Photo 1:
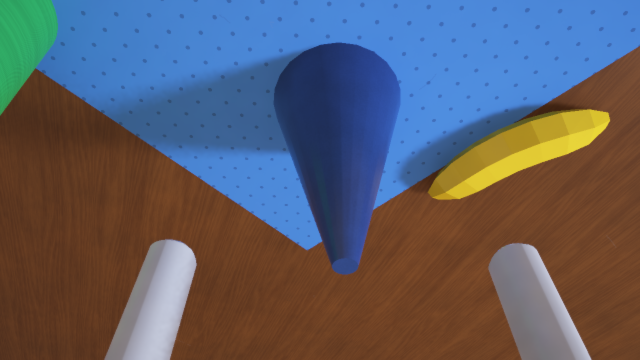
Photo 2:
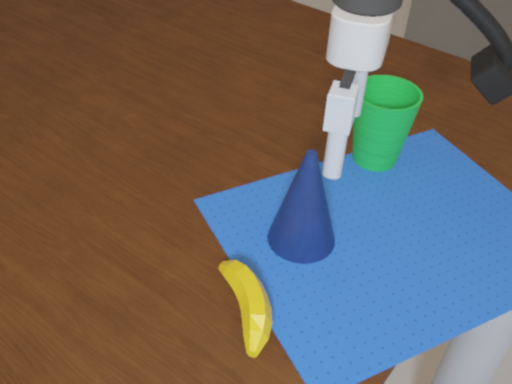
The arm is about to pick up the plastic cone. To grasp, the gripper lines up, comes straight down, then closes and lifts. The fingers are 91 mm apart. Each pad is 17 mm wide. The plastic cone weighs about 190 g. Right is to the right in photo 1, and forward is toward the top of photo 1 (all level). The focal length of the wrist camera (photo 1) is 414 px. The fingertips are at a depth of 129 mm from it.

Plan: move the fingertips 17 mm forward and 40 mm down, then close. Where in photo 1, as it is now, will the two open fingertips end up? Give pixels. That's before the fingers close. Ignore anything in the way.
[213, 135] and [469, 138]

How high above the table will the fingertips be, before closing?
99 mm

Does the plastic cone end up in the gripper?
No

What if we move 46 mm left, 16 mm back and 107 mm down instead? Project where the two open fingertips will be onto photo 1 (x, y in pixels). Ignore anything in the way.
[162, 112] and [333, 114]

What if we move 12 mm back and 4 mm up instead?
[200, 287] and [482, 290]

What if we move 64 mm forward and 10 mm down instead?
[150, 41] and [551, 46]
